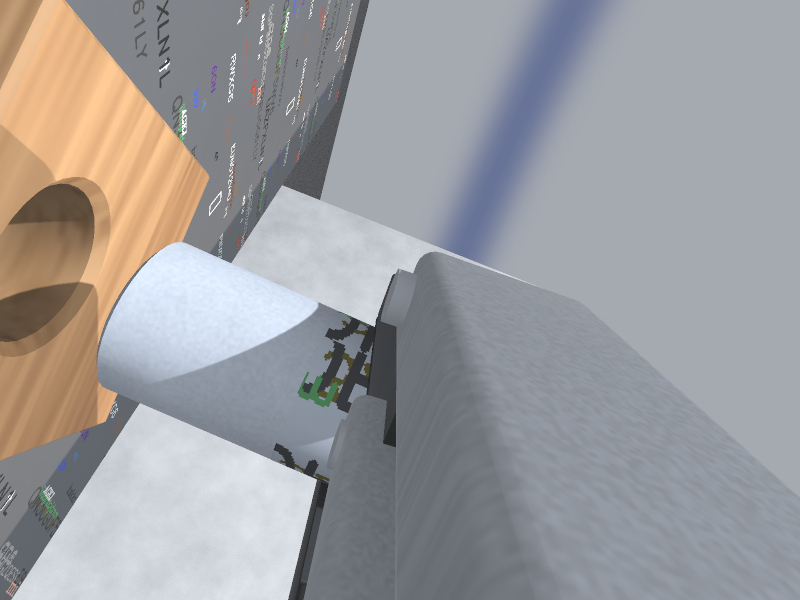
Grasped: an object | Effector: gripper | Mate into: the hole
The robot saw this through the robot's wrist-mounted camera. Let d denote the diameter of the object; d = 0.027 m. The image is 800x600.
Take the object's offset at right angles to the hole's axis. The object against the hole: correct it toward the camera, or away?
away
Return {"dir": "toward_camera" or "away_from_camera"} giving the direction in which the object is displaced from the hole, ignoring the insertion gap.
{"dir": "toward_camera"}
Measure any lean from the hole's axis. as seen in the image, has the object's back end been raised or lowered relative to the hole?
it's been lowered.
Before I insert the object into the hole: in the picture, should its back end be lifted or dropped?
Lifted
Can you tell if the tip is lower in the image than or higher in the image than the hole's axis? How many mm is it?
1.8 mm lower
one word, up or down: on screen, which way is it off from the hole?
down
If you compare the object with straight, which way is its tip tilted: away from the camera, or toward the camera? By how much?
Away from the camera, 2 degrees
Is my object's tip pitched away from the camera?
Yes.
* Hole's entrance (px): [54, 267]
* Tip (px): [145, 312]
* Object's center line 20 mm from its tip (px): [254, 360]
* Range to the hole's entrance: 10.7 cm
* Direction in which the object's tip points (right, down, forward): [-0.91, -0.41, -0.04]
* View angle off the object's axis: 69 degrees
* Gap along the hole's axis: 17.2 mm
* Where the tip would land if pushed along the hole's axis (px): [44, 275]
